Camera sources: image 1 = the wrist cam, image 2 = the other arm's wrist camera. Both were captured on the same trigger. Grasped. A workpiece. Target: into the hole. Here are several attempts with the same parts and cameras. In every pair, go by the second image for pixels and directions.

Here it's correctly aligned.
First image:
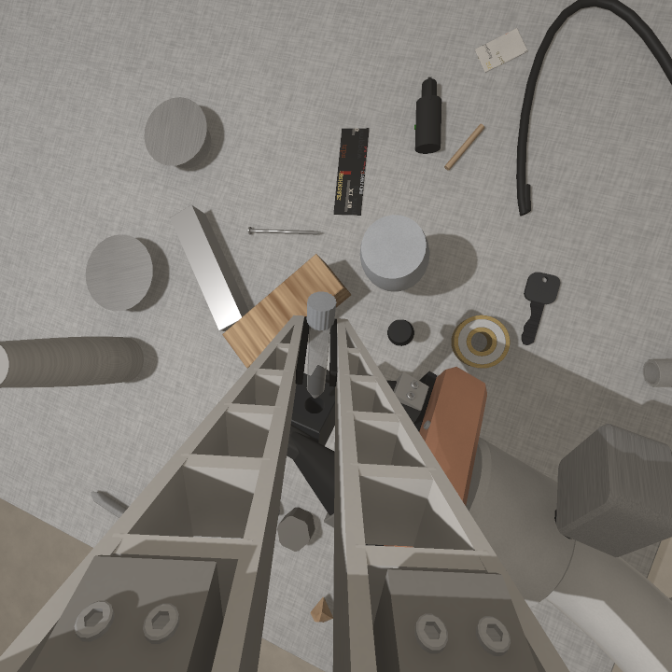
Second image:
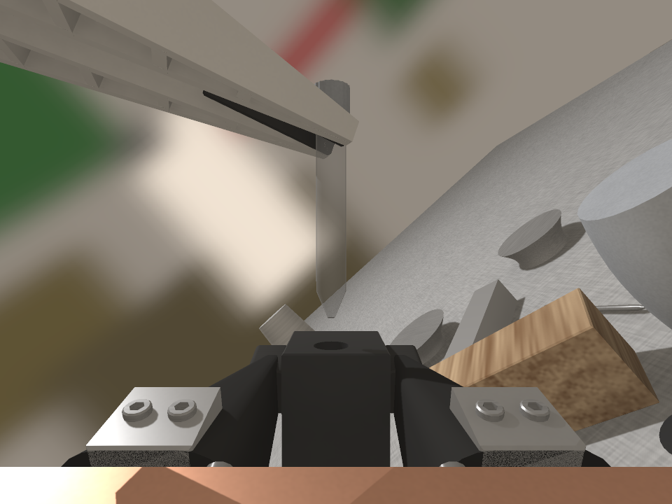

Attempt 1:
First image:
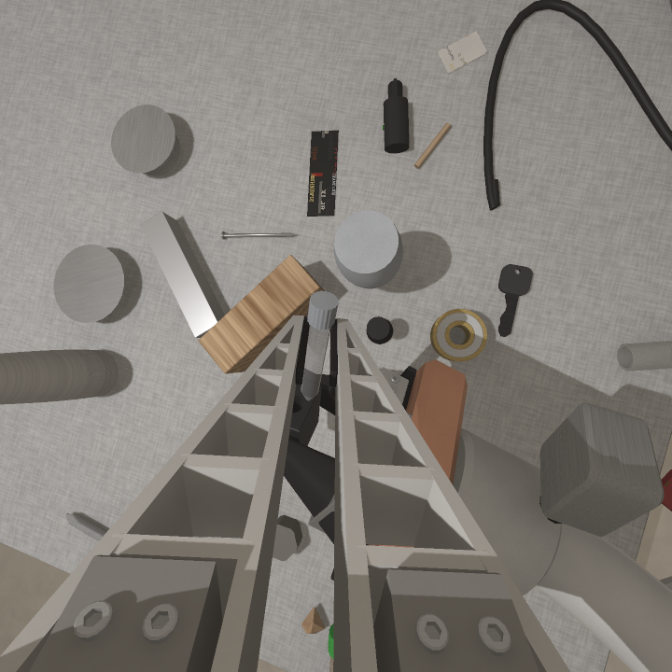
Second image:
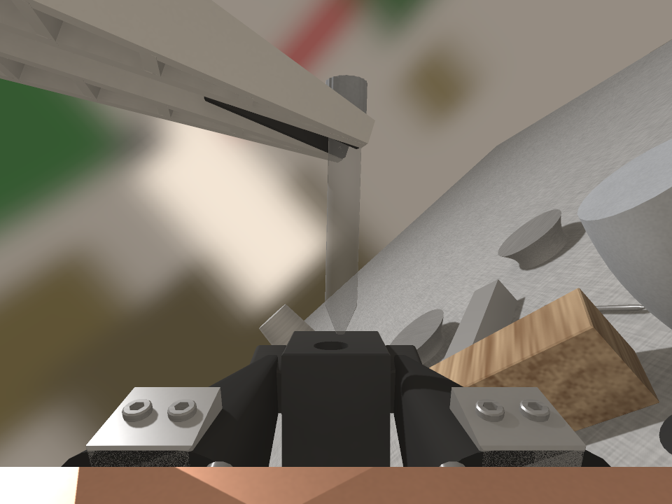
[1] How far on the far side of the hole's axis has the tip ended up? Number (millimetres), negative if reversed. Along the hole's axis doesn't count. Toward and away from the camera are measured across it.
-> -7.1

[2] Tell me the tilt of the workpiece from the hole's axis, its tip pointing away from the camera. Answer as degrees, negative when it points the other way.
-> 3
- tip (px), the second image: (340, 333)
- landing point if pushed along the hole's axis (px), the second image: (340, 351)

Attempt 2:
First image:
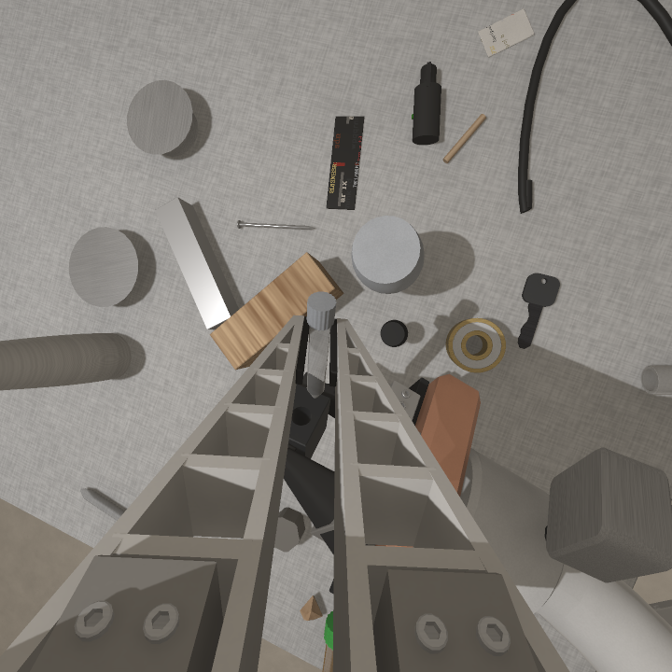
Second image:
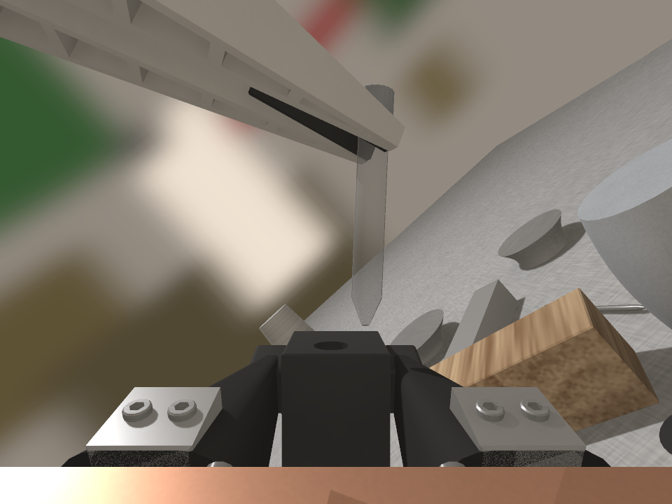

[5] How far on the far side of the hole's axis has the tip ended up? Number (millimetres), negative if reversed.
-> -2.4

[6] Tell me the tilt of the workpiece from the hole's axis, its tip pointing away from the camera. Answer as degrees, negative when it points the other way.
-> -2
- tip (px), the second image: (365, 325)
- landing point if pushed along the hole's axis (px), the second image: (365, 347)

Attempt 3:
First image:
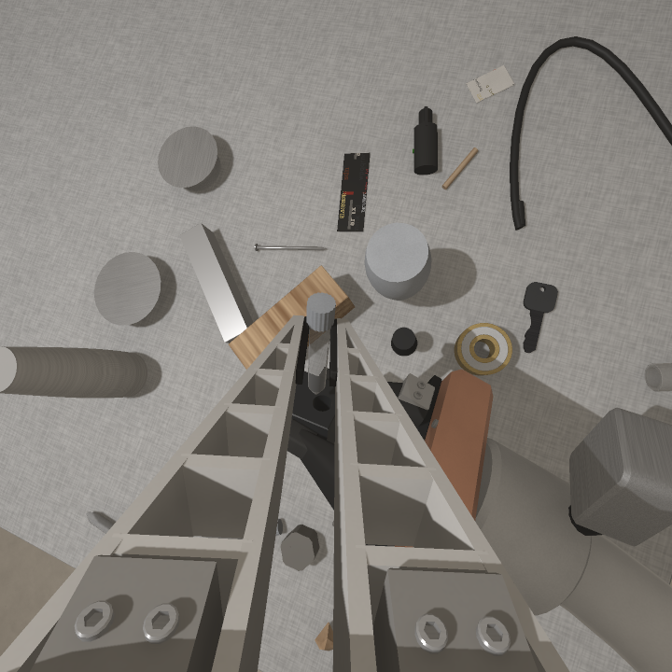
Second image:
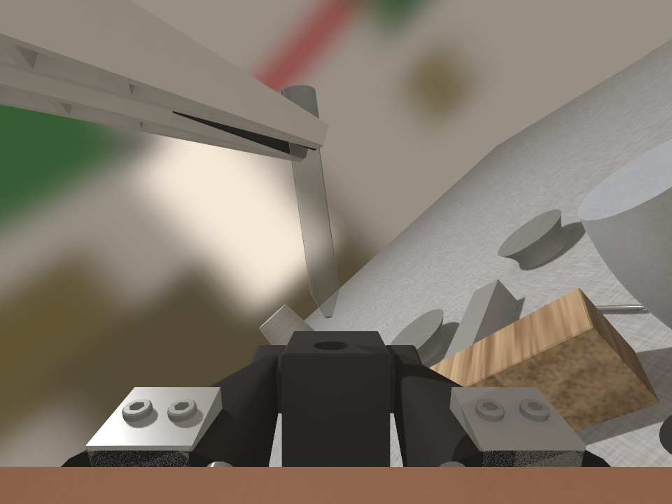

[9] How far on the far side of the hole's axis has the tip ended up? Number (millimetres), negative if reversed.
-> 3.6

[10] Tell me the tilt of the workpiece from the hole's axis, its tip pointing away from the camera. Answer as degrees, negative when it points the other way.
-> 3
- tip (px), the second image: (328, 317)
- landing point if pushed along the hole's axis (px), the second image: (328, 342)

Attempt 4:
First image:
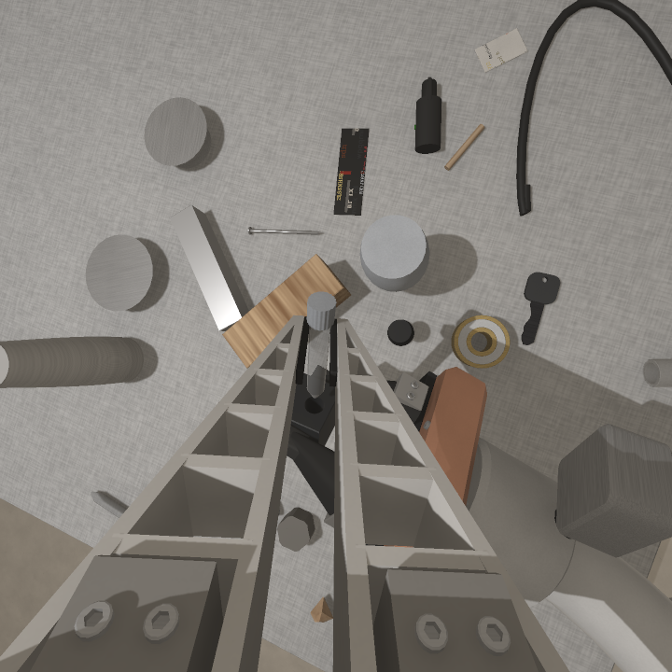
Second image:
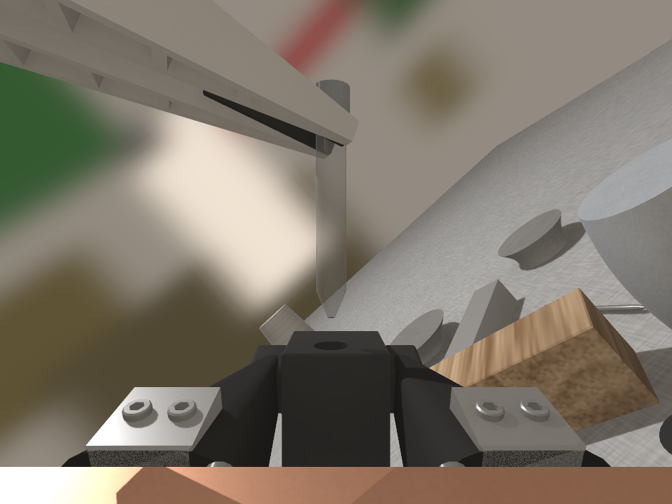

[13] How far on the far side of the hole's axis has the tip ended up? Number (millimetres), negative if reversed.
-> 0.0

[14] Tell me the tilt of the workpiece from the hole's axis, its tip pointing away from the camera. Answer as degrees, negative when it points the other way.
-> 0
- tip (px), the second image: (331, 317)
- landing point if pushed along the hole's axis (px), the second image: (331, 345)

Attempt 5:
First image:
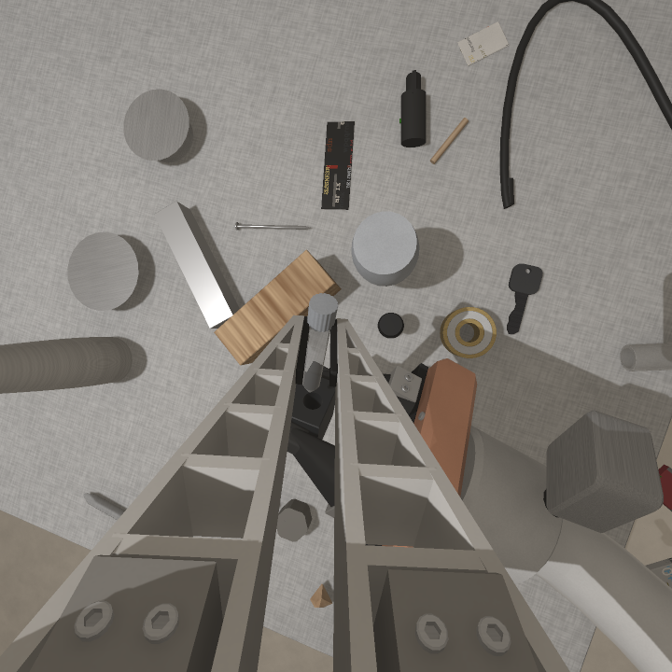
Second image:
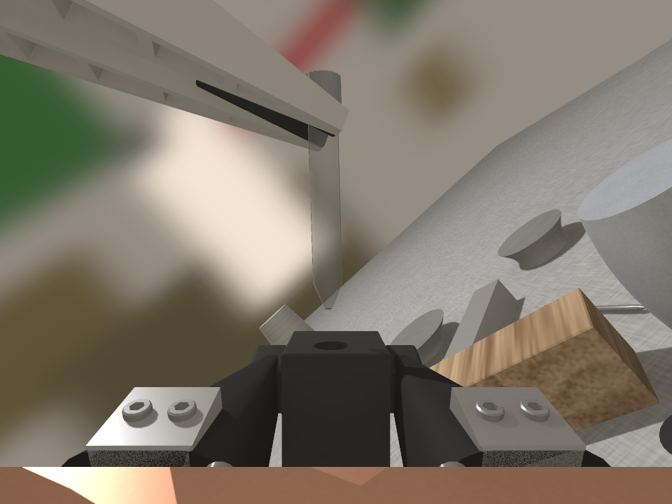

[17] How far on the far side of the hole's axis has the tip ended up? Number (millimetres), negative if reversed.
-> 1.8

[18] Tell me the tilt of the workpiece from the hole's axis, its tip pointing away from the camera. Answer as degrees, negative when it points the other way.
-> 3
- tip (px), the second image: (328, 308)
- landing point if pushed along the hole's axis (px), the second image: (328, 344)
